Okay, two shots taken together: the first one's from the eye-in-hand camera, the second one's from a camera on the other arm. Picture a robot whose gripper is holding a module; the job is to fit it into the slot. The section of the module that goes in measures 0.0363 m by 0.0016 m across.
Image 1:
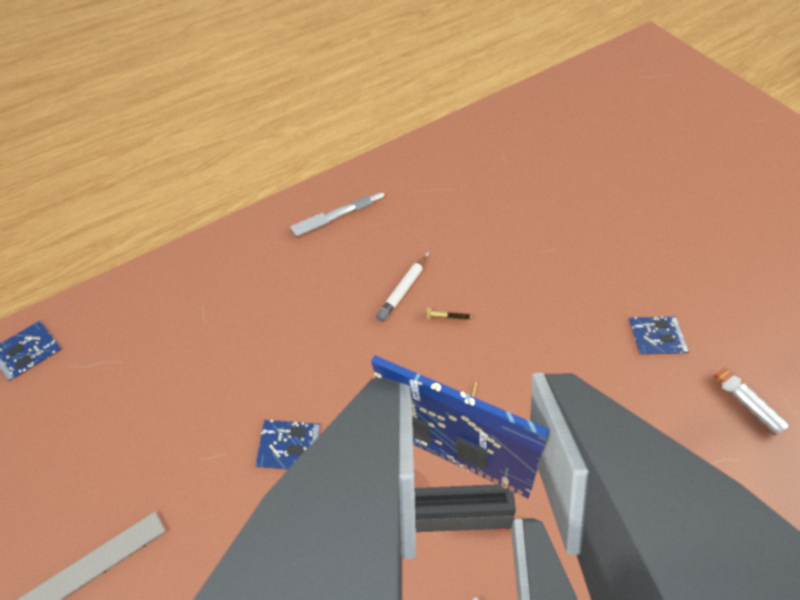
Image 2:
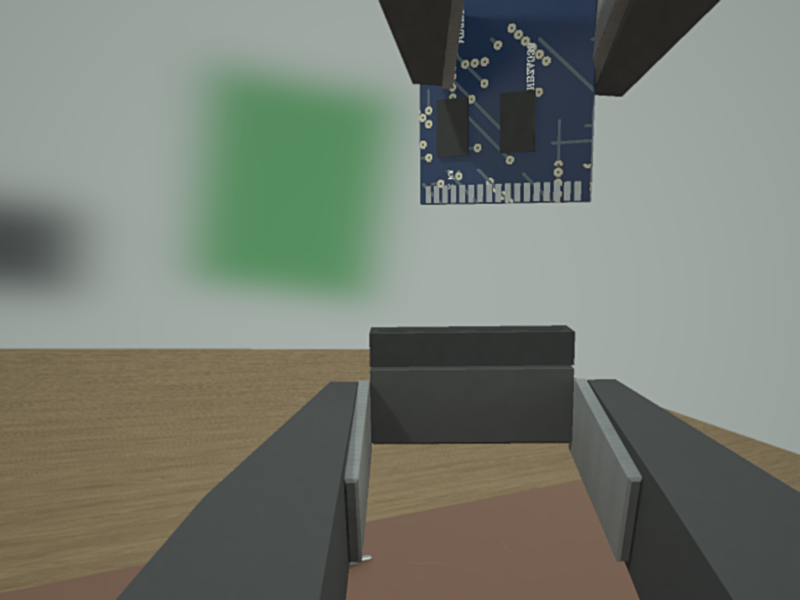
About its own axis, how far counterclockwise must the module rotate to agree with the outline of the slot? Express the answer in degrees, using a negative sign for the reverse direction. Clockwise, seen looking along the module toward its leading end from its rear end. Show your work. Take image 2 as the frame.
Across its leading end, its midline runs from (421, 205) to (590, 202)
Matched to the slot, that would run from (412, 204) to (589, 202)
So it's rolled about 28° clockwise
Answer: 28
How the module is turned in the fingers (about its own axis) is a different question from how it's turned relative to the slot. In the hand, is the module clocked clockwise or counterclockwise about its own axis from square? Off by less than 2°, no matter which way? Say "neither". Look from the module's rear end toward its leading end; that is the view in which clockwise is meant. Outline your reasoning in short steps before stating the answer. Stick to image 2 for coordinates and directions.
Across its leading end, its midline runs from (421, 205) to (590, 202)
Square in the fingers, that would run from (412, 204) to (589, 202)
So it's rolled about 28° clockwise
Answer: Clockwise
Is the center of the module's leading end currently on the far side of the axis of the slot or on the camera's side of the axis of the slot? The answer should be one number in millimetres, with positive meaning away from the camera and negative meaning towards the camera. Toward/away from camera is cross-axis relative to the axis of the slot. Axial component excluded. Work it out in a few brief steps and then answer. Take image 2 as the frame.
Image 2: leading end at (500, 203), slot at (470, 329)
Image 1: leading end at (459, 463), slot at (439, 499)
Let g be the gap along the axis, d the offset away from image 2's camera, and s the offset to the right in image 2
s ≈ 6.0 mm
In image 2 it looks 25.9 mm out along the axis: 0.98 g + 0.19 d = 25.9
In image 1 it looks 7.5 mm out along the axis: 0.25 g + 0.94 d - 0.23 s = 7.5
Solving: g = 25.9 mm, d = 2.5 mm
Answer: 2.5
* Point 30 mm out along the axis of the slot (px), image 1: (433, 466)
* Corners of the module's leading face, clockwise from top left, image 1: (396, 430), (530, 493), (528, 499), (393, 436)
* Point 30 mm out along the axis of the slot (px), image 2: (470, 183)
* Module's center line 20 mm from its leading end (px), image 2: (501, 103)
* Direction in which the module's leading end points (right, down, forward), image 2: [0.01, 0.99, 0.14]
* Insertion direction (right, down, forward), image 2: [0.01, 0.99, 0.14]
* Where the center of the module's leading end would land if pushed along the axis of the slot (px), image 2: (499, 327)
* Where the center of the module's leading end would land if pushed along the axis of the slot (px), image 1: (461, 492)
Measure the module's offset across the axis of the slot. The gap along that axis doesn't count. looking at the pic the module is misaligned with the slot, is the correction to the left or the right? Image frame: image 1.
to the left
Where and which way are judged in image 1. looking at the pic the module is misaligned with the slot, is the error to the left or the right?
to the right
